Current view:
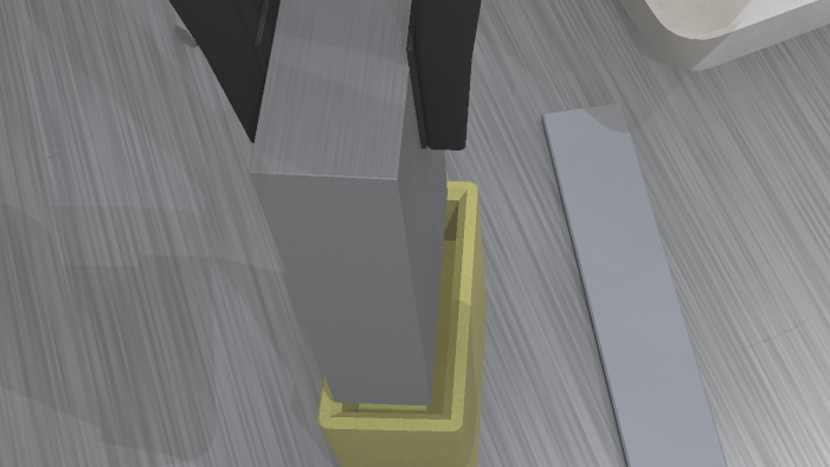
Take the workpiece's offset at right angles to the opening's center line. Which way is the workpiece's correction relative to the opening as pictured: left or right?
Right
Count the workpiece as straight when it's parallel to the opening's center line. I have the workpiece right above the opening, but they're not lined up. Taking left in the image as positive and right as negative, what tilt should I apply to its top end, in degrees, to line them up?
2°
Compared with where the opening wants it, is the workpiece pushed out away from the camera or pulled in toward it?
Pulled in
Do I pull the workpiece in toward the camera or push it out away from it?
Push it out away from the camera, 2 mm.
